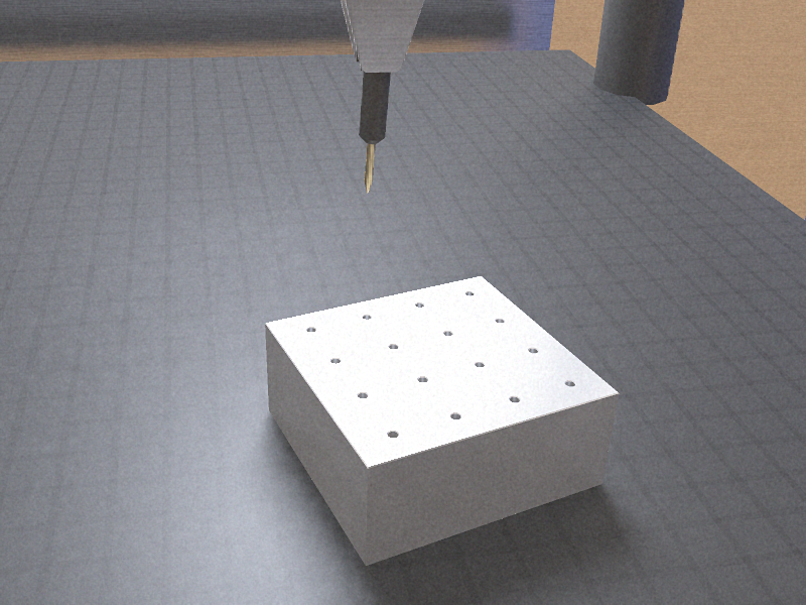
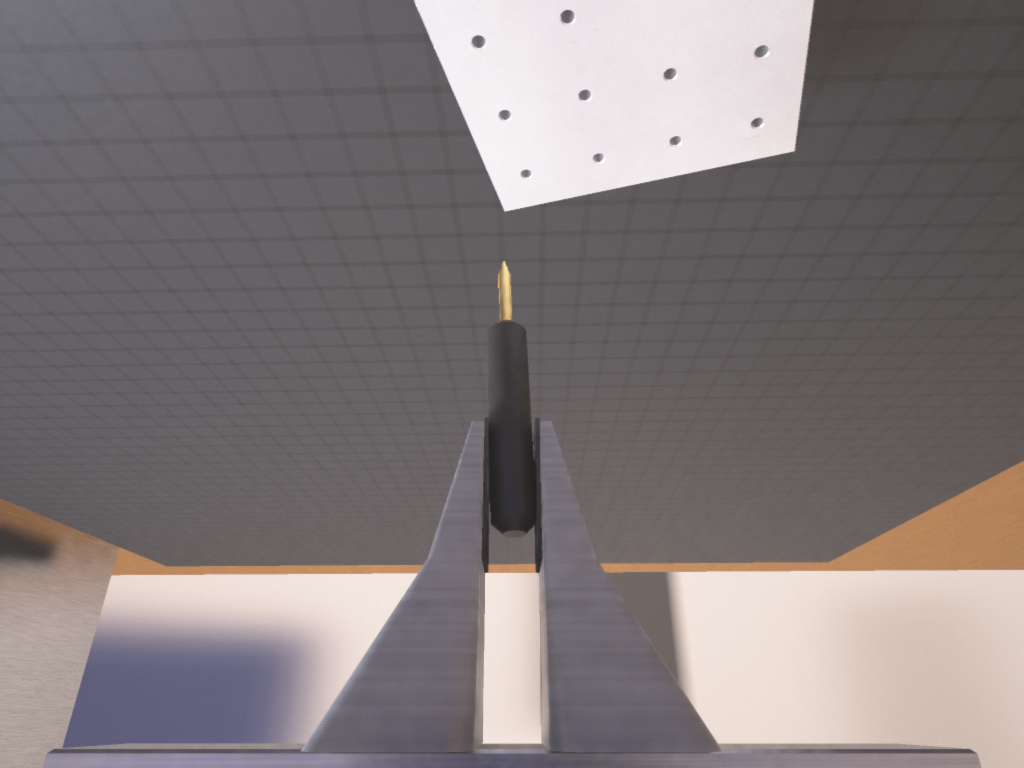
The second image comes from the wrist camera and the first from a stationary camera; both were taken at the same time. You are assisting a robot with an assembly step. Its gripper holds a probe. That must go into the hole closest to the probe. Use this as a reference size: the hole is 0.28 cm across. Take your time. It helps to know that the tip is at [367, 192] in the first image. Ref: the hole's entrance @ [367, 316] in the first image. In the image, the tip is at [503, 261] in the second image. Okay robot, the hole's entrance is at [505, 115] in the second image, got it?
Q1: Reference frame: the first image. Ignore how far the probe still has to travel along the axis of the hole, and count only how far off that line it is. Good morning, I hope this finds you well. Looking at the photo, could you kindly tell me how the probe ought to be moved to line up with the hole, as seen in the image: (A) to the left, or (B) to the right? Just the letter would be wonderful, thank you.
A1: B

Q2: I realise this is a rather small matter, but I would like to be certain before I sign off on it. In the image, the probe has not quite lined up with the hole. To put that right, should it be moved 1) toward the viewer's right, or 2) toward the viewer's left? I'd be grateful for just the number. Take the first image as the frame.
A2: 1

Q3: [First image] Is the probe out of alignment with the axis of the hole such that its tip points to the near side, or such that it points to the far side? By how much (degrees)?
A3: far side, 2°

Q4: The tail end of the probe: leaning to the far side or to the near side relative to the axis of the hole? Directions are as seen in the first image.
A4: near side

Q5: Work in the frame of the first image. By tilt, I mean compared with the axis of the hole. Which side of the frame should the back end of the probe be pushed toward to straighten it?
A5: Left

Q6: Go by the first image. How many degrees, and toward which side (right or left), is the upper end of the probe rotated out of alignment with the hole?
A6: 3° to the right

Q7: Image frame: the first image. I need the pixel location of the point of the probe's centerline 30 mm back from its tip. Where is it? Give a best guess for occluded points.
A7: [375, 96]

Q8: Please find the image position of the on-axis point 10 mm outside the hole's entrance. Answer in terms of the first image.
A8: [367, 289]

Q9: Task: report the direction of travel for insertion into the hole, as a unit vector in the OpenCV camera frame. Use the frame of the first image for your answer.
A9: [-0.04, 0.87, 0.50]

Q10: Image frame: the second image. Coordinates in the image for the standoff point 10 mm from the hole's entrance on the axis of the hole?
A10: [504, 145]

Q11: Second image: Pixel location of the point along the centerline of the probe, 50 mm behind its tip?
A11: [512, 490]

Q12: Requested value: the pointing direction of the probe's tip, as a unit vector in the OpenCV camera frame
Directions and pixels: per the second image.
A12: [-0.04, -0.86, 0.51]

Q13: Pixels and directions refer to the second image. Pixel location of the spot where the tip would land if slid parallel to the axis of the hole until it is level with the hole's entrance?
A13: [504, 117]

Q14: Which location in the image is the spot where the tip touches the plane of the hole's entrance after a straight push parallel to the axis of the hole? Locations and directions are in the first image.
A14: [365, 316]
